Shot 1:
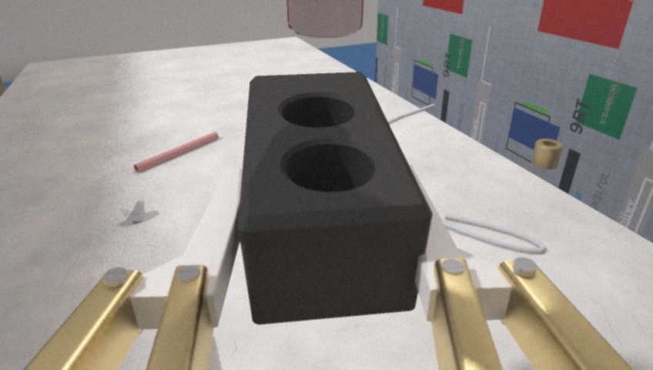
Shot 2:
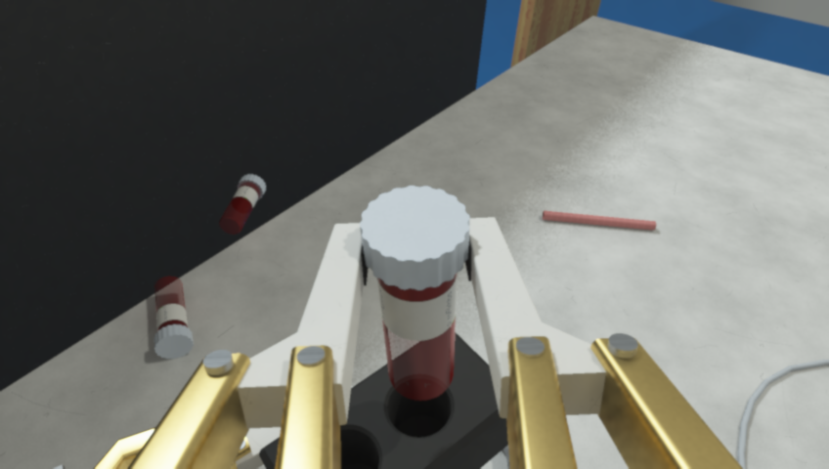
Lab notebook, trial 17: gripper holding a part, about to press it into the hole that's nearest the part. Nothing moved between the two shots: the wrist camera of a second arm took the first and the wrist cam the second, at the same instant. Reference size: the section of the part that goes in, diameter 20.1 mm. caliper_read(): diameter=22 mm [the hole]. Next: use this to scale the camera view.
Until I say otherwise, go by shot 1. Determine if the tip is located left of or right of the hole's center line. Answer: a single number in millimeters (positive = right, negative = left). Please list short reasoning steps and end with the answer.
Tip at (325, 27), hole at (318, 108)
Gap along the axis ≈ 23.5 mm
Pushed straight in, it lands at (325, 108)
Its miss has a component of 6.9 px right
Scale that way ≈ 3.33 px/mm
Offset = 6.9 / 3.33 = 2.1 mm
Answer: 2.1
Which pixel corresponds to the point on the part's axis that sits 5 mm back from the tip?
(325, 8)
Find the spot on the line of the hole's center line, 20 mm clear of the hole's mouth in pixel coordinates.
(317, 41)
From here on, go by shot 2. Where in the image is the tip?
(421, 372)
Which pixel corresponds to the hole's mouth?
(419, 405)
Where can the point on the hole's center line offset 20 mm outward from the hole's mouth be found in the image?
(417, 373)
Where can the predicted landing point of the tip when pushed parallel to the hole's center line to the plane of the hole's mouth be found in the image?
(422, 409)
